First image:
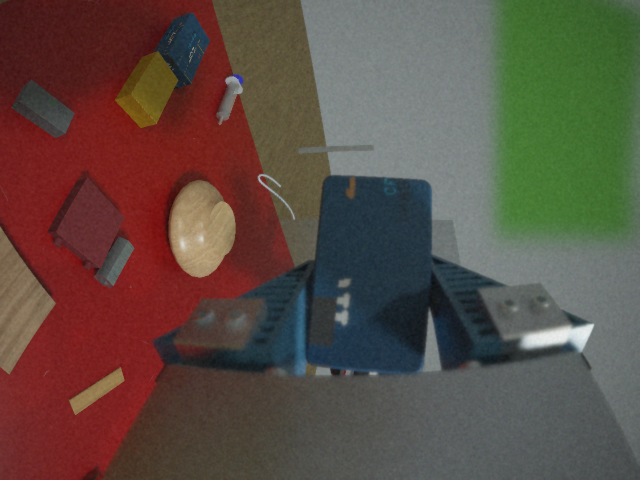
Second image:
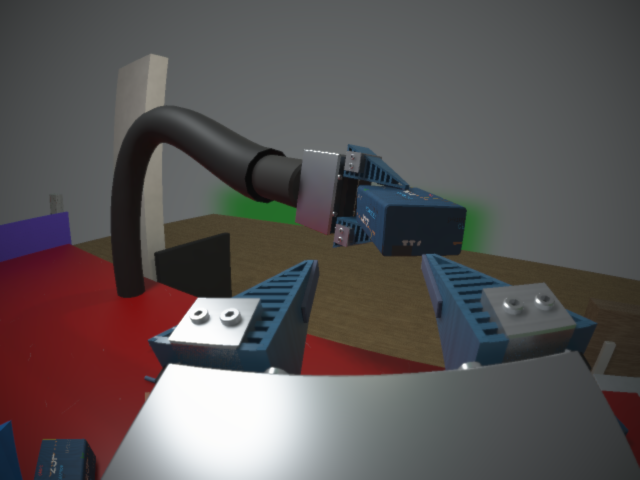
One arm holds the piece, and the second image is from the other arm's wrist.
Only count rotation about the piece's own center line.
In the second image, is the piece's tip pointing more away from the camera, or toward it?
Toward

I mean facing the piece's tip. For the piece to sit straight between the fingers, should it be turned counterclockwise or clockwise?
Clockwise

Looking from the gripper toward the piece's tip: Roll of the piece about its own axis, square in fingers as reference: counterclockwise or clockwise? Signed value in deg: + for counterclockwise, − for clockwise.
-7

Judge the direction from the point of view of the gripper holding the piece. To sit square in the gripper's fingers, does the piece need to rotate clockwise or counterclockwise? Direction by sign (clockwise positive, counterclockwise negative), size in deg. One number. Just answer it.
-7
